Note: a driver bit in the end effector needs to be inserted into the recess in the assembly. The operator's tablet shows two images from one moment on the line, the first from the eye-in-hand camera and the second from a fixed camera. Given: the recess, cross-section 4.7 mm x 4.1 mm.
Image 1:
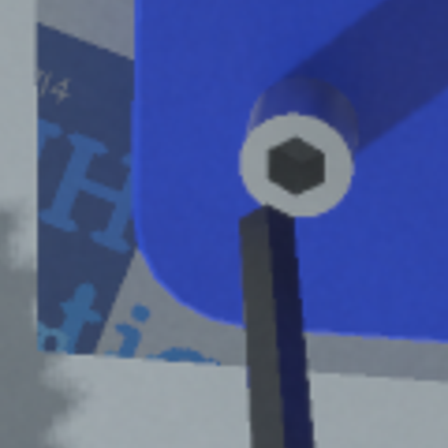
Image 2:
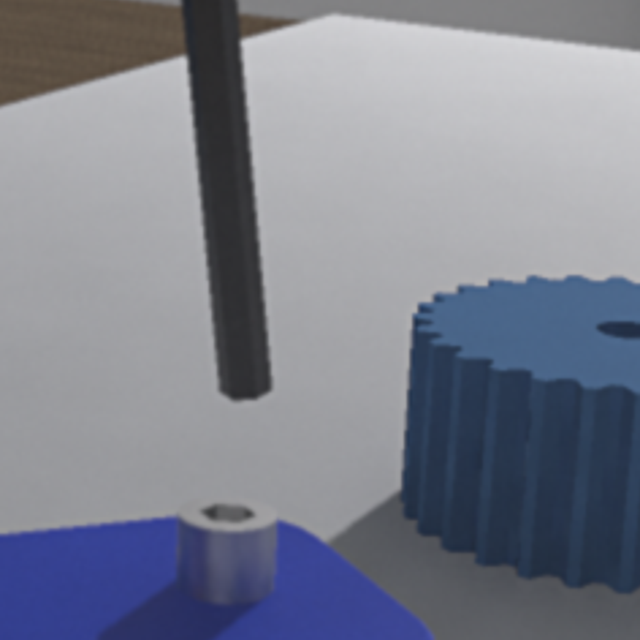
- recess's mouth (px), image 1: (296, 166)
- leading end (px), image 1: (266, 230)
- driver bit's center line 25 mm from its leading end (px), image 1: (281, 431)
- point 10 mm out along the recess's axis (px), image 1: (281, 233)
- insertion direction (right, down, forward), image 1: [0.13, -0.27, 0.95]
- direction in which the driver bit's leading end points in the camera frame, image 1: [-0.01, -0.28, 0.96]
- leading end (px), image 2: (246, 393)
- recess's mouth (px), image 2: (228, 513)
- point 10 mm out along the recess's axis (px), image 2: (233, 393)
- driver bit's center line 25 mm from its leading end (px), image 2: (217, 84)
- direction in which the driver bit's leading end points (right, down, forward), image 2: [0.08, 0.94, 0.33]
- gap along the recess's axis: 10 mm
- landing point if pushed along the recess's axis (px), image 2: (240, 512)
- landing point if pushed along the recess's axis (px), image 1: (281, 163)

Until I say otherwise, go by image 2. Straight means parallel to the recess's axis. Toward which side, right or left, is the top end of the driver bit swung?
left

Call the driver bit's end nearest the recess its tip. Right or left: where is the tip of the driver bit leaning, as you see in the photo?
right

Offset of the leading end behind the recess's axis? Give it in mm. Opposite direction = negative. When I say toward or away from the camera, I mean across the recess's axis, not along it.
0

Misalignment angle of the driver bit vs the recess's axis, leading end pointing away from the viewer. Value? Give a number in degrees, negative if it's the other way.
3

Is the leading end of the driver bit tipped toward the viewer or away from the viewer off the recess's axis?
away

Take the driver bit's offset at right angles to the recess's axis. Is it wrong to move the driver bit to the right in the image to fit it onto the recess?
Yes

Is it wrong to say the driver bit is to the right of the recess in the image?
No

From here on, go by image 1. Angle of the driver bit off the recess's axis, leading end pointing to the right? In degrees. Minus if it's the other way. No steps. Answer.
-8

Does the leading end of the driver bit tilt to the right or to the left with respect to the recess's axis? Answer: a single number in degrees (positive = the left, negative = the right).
8
